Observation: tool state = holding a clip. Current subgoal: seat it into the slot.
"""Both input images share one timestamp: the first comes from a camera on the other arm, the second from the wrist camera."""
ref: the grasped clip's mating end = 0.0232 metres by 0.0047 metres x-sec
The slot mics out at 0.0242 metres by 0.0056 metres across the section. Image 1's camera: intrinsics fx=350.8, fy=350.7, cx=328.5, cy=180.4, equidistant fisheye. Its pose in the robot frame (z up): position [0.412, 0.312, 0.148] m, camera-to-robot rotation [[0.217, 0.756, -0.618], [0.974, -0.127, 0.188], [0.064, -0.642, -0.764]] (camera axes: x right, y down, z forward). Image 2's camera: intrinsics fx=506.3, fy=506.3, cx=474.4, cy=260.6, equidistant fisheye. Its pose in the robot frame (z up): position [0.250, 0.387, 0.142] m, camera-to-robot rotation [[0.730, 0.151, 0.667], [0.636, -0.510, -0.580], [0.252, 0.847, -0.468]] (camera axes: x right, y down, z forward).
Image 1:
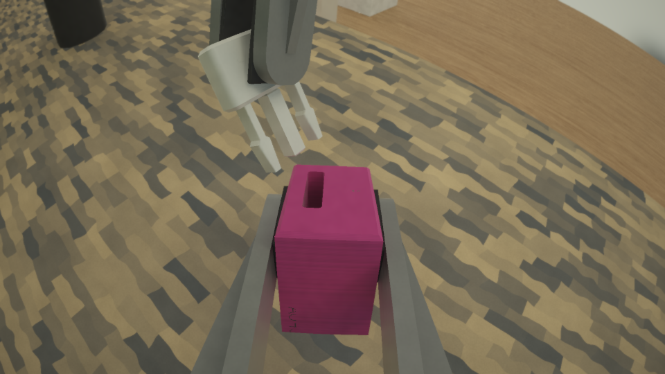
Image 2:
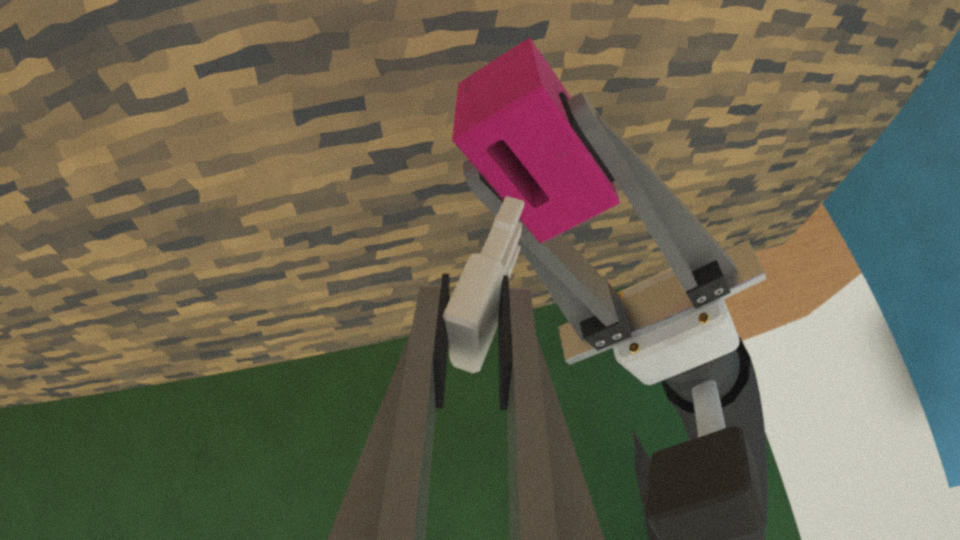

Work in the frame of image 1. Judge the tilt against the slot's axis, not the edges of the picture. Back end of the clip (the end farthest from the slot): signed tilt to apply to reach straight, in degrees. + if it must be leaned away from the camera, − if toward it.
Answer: -3°

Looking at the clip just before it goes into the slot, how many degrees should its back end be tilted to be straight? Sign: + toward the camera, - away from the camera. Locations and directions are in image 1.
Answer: +3°

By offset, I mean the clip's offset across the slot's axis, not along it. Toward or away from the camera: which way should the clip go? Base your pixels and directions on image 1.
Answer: Away from the camera

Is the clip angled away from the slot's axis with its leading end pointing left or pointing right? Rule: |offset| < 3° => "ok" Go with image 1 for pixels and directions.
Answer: Right

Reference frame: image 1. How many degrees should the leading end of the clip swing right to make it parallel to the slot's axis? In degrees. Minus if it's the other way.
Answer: -23

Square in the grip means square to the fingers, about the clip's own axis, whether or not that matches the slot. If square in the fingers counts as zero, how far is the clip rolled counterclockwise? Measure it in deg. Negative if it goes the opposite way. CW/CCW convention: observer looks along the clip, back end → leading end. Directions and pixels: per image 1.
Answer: 2

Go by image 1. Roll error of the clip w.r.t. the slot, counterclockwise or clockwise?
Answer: Clockwise

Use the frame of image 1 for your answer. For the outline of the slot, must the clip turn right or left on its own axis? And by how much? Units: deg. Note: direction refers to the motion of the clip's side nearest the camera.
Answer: Right, 37°

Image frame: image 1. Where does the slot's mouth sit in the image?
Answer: (314, 187)

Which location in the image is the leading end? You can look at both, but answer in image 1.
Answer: (295, 153)

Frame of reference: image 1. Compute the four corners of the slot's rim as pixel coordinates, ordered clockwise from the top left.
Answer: (308, 171), (324, 171), (321, 208), (301, 207)

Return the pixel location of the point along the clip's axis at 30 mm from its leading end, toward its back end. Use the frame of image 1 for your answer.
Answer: (251, 56)

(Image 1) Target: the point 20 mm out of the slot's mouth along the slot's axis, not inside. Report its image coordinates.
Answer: (315, 126)

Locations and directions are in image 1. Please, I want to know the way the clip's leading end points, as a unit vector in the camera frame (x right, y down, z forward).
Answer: [0.37, 0.84, 0.39]

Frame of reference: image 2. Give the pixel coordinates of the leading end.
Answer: (513, 224)

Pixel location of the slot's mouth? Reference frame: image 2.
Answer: (519, 175)

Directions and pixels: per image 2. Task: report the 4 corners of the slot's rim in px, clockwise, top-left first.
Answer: (484, 149), (502, 138), (550, 200), (533, 209)

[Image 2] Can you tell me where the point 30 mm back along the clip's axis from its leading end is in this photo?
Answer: (472, 324)

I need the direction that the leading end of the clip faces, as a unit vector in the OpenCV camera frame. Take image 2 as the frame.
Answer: [0.35, -0.78, 0.51]

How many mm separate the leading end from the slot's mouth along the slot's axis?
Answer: 13 mm

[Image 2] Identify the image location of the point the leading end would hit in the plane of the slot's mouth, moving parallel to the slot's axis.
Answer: (511, 195)

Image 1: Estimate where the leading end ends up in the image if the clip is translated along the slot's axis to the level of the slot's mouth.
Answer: (295, 193)

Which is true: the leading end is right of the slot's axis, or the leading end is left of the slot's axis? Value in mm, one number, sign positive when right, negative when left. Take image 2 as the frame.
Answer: -3

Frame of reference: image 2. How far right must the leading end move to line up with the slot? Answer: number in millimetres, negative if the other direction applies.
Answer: 3

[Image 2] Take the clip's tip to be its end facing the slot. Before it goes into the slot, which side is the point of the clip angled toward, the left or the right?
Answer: It's angled toward the right.

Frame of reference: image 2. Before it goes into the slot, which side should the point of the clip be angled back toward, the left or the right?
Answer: It should be angled back toward the left.
